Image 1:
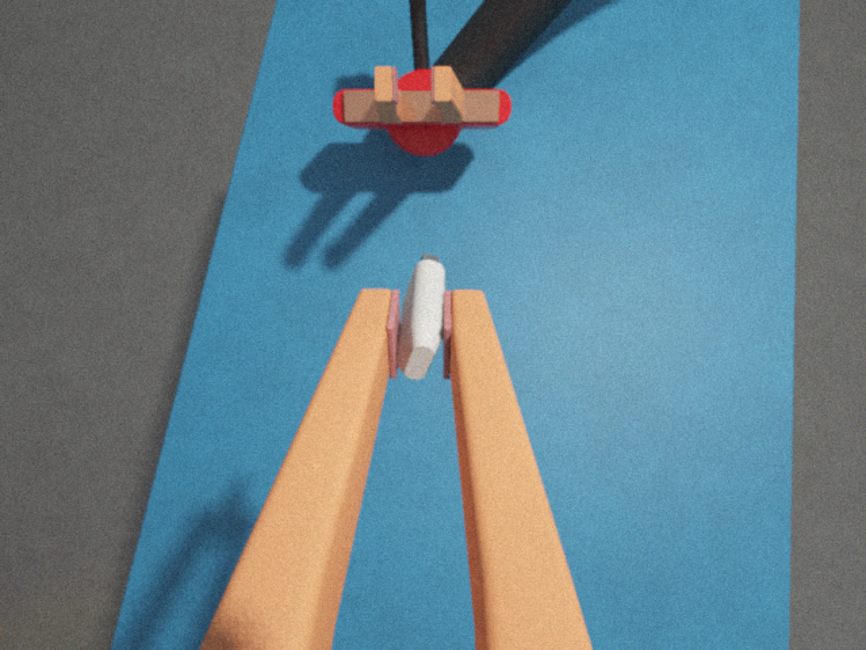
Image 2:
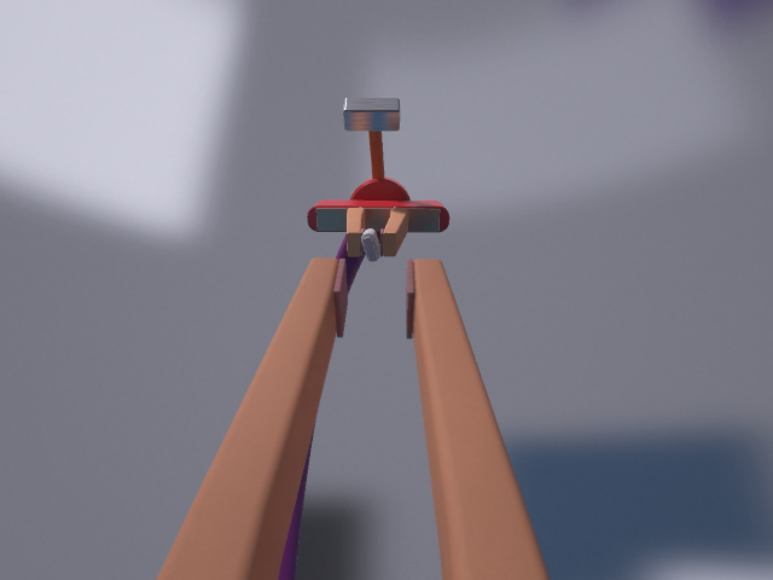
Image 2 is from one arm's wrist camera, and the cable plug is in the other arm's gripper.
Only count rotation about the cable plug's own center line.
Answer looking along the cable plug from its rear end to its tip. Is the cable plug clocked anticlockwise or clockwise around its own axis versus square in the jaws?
clockwise
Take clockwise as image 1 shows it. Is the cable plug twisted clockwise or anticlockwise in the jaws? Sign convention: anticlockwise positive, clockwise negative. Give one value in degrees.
-18
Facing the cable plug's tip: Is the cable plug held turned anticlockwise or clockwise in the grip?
anticlockwise
